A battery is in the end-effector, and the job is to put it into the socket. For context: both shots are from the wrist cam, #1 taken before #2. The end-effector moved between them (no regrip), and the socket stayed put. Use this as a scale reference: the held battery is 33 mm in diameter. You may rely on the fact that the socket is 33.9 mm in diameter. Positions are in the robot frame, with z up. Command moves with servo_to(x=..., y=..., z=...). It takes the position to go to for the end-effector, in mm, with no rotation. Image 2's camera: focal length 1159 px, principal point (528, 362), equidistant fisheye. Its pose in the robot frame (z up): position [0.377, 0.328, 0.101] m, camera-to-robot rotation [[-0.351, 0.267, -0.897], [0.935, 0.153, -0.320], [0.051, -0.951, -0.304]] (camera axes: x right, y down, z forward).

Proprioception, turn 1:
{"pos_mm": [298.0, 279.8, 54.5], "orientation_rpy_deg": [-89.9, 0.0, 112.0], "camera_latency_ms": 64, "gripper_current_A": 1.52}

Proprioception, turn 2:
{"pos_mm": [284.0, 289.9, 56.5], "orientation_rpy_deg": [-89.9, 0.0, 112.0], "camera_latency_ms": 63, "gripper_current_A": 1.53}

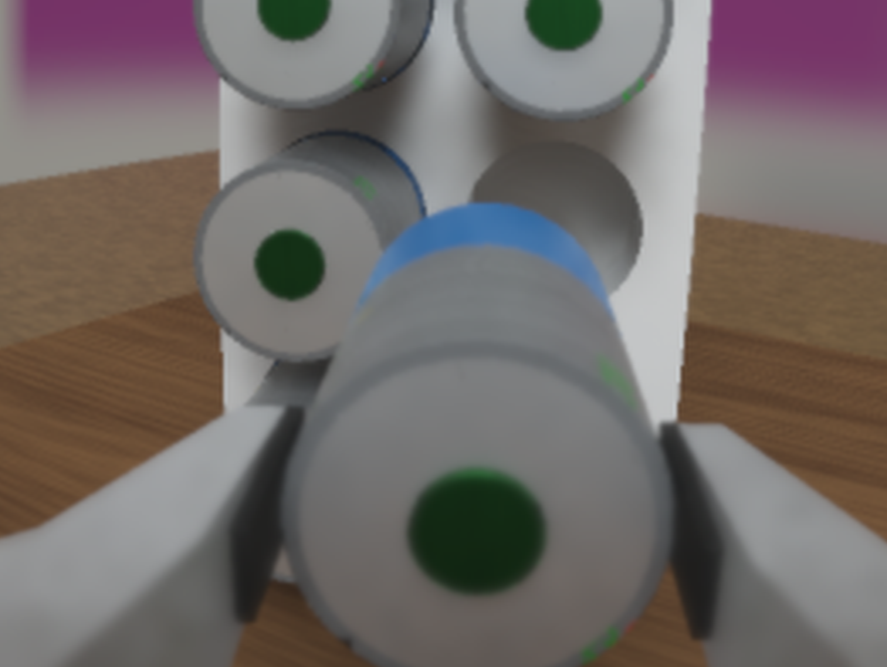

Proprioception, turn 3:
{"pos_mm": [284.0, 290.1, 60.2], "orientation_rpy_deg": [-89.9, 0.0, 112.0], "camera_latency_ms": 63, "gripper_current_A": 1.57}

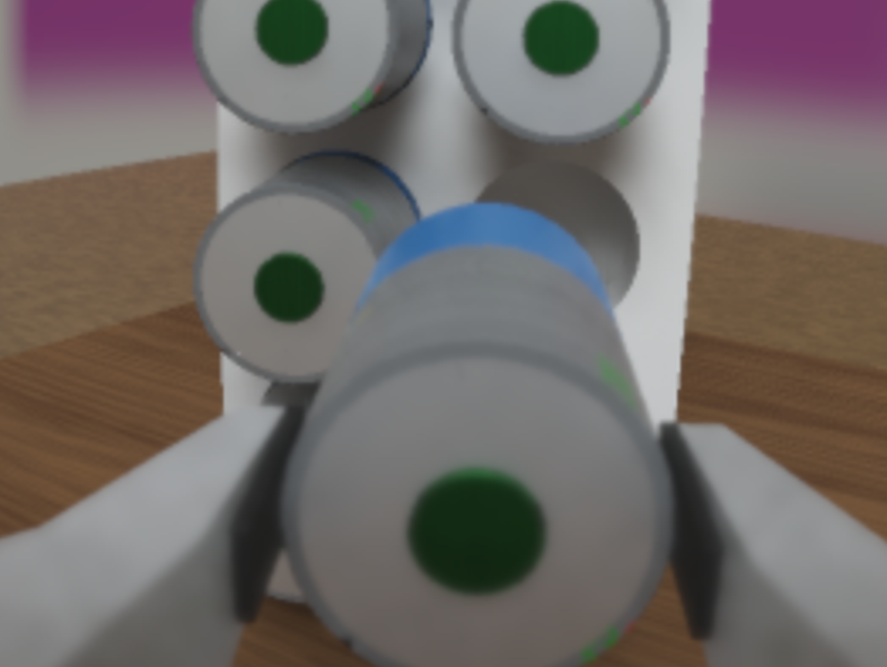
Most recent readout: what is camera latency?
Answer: 63 ms
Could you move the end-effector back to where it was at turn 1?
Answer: servo_to(x=298.0, y=279.8, z=54.5)
